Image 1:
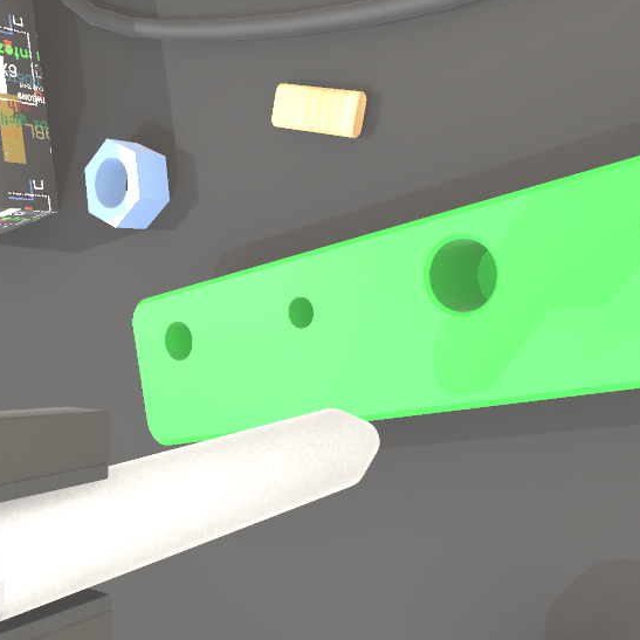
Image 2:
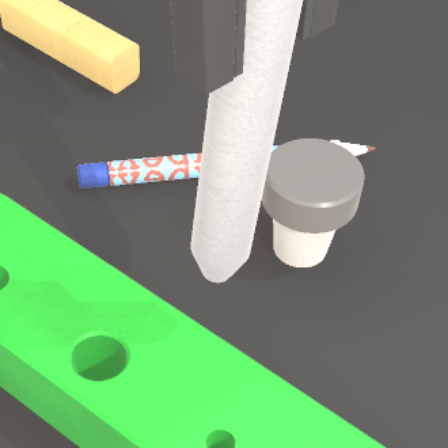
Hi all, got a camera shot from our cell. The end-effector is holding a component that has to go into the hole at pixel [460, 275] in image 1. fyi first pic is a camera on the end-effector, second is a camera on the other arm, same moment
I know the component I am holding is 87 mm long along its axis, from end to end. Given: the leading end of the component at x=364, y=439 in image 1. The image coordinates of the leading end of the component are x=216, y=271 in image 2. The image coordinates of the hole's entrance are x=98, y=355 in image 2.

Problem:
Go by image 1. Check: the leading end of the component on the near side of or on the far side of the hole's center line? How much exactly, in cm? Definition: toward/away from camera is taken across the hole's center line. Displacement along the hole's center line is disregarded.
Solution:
1.64 cm to the far side

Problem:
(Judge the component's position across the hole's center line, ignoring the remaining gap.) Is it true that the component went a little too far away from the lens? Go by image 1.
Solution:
Yes

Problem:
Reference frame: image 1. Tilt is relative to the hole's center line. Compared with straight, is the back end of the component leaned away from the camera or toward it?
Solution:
Away from the camera

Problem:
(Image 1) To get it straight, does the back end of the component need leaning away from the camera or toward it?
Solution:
Toward the camera

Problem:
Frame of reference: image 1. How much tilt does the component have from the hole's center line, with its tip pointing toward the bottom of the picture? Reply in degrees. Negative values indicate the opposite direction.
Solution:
-1.9

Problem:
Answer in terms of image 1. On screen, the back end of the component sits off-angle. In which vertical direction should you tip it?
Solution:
Up
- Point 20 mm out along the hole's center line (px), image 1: x=413, y=275
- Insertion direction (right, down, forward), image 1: [0.64, -0.03, 0.77]
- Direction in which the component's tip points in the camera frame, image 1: [0.67, -0.07, 0.74]
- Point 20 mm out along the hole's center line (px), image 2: x=94, y=310
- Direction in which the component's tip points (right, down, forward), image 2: [-0.09, 0.53, 0.84]
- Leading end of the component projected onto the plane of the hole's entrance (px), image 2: x=212, y=322
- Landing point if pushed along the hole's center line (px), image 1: x=417, y=424
